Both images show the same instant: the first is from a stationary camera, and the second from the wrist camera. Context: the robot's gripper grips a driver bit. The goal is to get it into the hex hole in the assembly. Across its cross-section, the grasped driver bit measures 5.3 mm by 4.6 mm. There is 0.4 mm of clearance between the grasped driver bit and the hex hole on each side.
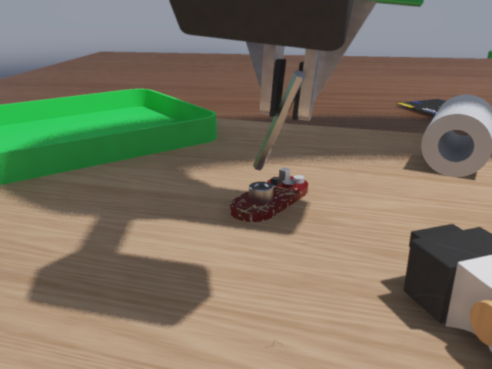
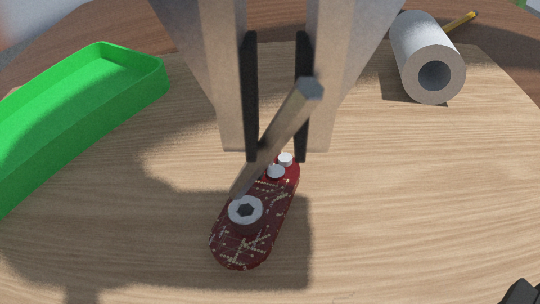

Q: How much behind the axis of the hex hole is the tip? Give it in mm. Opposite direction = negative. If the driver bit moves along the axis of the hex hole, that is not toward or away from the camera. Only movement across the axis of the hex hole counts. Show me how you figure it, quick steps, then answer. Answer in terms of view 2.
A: View 2: tip at (235, 193), hex hole at (245, 208)
View 1: tip at (257, 167), hex hole at (261, 185)
Let g be the gap along the axis, d the offset away from view 2's camera, and s the offset to the right in view 2
s ≈ -1.9 mm
In view 2 it looks 5.7 mm out along the axis: 0.6 g + 0.8 d + 0.01 s = 5.7
In view 1 it looks 9.2 mm out along the axis: 0.93 g + 0.38 d + 0.02 s = 9.2
Solving: g = 10.1 mm, d = -0.4 mm
=> -0.4
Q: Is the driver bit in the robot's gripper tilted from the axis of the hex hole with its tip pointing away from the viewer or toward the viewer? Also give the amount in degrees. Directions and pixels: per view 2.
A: away, 27 degrees
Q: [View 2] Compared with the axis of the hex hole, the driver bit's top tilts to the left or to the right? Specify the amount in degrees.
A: right, 16 degrees
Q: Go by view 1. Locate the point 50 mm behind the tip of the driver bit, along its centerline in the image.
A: (292, 89)
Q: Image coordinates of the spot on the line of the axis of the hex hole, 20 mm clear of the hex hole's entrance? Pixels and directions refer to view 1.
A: (261, 148)
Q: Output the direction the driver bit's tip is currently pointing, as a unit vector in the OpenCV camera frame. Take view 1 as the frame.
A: [-0.28, 0.63, 0.72]
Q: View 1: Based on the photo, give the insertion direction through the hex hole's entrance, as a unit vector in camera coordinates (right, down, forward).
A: [0.00, 0.93, 0.38]
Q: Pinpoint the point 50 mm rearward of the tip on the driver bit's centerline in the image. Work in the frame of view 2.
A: (292, 114)
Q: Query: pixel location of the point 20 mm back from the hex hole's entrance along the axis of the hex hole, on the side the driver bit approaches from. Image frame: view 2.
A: (235, 170)
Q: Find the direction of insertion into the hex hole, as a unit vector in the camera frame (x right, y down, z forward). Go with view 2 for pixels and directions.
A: [0.09, 0.72, 0.69]
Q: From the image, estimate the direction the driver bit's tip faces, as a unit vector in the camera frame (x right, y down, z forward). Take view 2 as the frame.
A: [-0.31, 0.40, 0.86]
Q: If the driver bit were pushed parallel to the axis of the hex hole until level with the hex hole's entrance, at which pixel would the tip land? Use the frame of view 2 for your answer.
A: (240, 211)
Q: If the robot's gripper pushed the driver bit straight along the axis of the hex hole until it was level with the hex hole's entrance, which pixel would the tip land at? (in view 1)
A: (257, 186)
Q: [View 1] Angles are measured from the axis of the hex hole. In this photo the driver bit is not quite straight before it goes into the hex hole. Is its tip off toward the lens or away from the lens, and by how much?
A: Away from the lens, 26°
